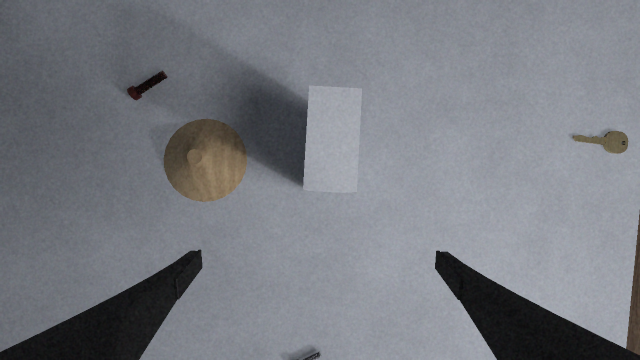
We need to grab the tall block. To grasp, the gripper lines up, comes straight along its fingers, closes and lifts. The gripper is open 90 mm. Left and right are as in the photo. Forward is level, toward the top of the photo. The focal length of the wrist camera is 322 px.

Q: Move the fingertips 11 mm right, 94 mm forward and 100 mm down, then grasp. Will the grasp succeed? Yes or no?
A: Yes
